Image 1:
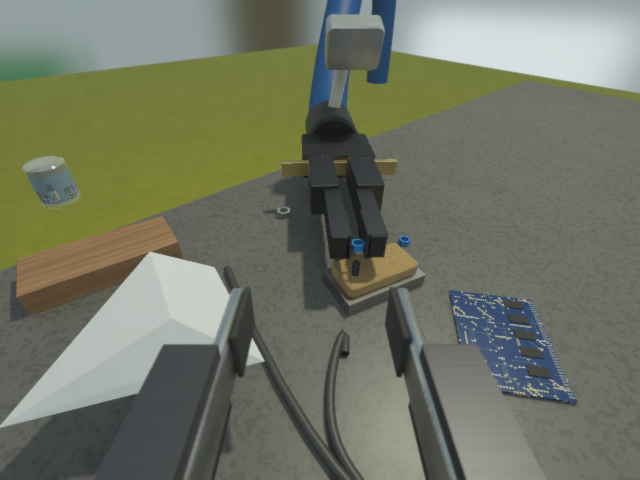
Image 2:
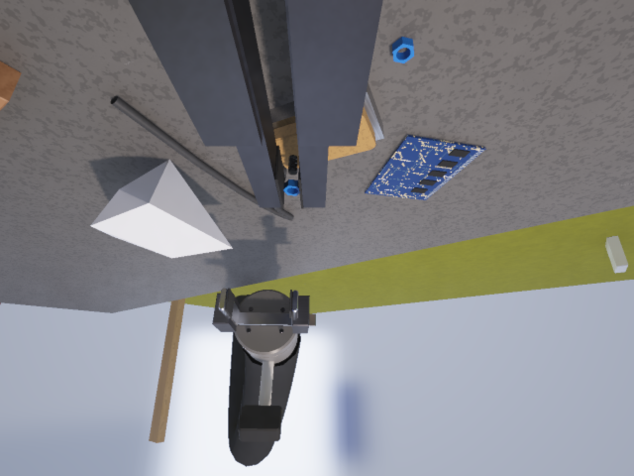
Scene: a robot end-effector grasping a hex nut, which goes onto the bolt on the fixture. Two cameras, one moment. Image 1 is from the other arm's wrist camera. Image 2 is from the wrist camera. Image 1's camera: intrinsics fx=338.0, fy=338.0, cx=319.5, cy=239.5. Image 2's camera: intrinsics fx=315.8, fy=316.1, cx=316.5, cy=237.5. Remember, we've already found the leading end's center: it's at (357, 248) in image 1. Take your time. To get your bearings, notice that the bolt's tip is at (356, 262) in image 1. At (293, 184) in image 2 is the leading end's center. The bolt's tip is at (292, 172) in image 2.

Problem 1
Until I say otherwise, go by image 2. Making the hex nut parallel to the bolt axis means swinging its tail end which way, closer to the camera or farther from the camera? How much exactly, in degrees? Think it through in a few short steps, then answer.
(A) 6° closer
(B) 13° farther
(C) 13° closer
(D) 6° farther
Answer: If it were straight, the hex nut would be seen about 60° from end-on
It's seen about 54° from end-on
Its tail end leans 60 - 54 = 6° closer to the camera, so its leading end points farther from the camera
Answer: D

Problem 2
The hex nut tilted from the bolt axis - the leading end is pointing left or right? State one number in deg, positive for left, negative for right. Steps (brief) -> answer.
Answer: Leading end at (293, 184)
10 mm back along its center line: (291, 197)
If it were straight, that would be at (292, 198)
The difference has a component of 0.8 px left
At about 1.68 px/mm, that's 0.8 / 1.68 = 0.5 mm
Its tail end leans asin(0.5 / 10) = 3° that way, so its leading end points right
Answer: -3

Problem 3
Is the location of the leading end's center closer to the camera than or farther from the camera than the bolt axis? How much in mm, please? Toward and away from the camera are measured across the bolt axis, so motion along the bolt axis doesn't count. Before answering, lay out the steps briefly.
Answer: Image 2: leading end at (293, 184), bolt at (292, 172)
Image 1: leading end at (357, 248), bolt at (356, 262)
Let g be the gap along the axis, d the offset away from image 2's camera, and s the offset to the right in image 2
s ≈ 0.4 mm
In image 2 it looks 6.7 mm out along the axis: 0.85 g + 0.53 d = 6.7
In image 1 it looks 10.1 mm out along the axis: 0.75 g - 0.65 d + 0.09 s = 10.1
Solving: g = 10.2 mm, d = -3.7 mm
Answer: 3.7 mm closer

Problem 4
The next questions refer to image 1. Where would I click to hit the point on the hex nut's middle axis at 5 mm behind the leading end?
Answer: (357, 242)

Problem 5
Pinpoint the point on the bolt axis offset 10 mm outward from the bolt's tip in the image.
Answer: (357, 251)

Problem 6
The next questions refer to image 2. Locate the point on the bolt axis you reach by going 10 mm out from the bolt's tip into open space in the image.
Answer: (292, 186)

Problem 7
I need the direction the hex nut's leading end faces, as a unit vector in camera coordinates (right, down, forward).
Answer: [0.04, -0.89, 0.46]

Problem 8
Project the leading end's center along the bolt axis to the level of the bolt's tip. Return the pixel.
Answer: (293, 169)

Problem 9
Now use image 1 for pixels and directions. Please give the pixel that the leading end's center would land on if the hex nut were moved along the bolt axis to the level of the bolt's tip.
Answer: (356, 259)
